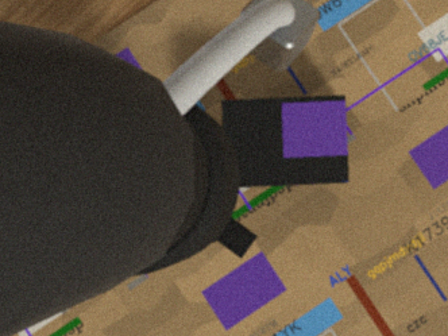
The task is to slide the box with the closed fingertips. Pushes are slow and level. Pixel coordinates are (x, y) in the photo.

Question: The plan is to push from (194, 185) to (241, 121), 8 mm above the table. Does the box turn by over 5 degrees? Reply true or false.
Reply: true

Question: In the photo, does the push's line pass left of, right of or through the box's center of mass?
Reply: Left of it
